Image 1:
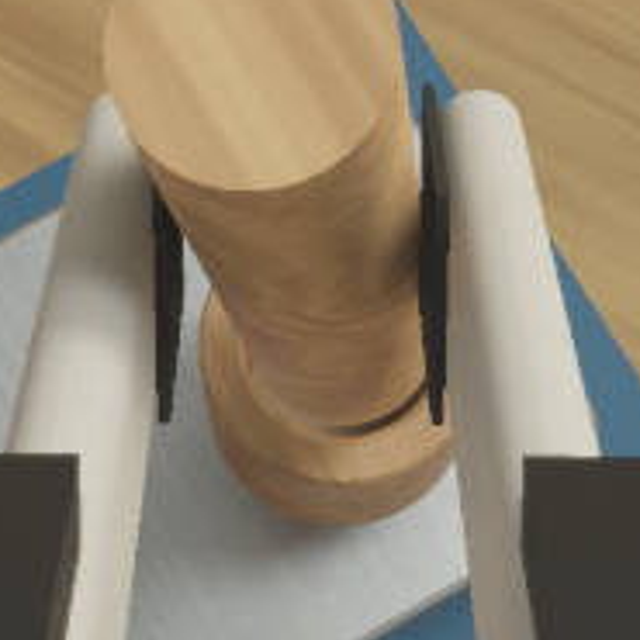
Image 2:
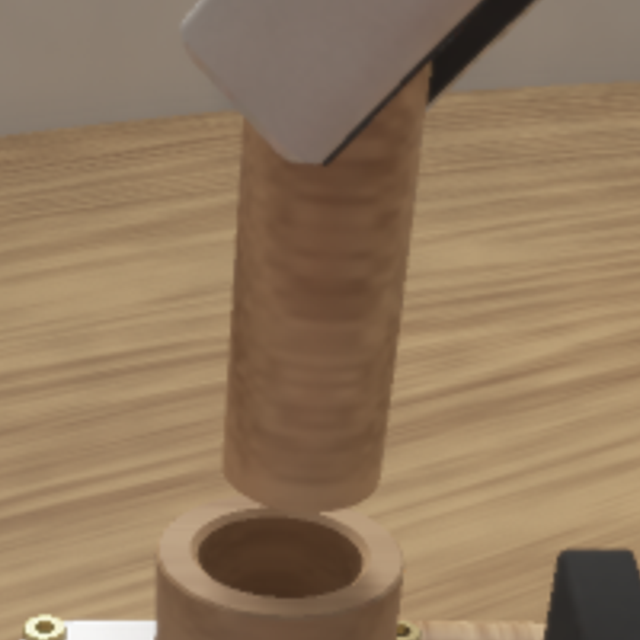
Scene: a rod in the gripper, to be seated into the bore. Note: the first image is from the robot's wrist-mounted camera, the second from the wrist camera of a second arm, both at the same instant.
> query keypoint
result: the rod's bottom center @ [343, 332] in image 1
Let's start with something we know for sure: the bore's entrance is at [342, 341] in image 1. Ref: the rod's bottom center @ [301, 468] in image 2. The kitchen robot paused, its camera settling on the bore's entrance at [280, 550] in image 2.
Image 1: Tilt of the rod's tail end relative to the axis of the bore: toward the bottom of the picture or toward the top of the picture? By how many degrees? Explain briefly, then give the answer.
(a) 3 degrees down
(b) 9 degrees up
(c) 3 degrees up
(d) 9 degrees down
Bottom at [343, 332]
50 mm back along its center line: [303, 209]
If it were straight, that would be at [354, 171]
The difference has a component of 37.0 px toward the bottom of the picture
At about 12.7 px/mm, that's 37.0 / 12.7 = 2.9 mm
Its tail end leans asin(2.9 / 50) = 3° that way, so its bottom points toward the top of the picture
Answer: a

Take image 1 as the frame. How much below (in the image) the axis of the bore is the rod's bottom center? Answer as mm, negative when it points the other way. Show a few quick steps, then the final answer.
Bottom at [343, 332], bore at [342, 341]
Gap along the axis ≈ 11.0 mm
Pushed straight in, it lands at [341, 360]
Its miss has a component of 18.8 px toward the bottom of the picture
Scale that way ≈ 9.86 px/mm
Offset = 18.8 / 9.86 = 1.9 mm
Answer: 1.9

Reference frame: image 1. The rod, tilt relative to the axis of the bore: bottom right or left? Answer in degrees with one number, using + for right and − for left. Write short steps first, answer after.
Bottom at [343, 332]
50 mm back along its center line: [303, 209]
If it were straight, that would be at [354, 171]
The difference has a component of 51.1 px left
At about 13.3 px/mm, that's 51.1 / 13.3 = 3.8 mm
Its tail end leans asin(3.8 / 50) = 4° that way, so its bottom points right
Answer: 4

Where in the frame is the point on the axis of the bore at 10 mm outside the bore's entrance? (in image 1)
[343, 316]

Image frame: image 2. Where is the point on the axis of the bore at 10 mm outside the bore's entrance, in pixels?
[285, 472]

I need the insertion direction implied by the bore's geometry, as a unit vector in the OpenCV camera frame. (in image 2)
[-0.04, 0.88, 0.47]

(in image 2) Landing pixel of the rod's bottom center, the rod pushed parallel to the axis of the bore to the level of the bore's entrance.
[295, 555]
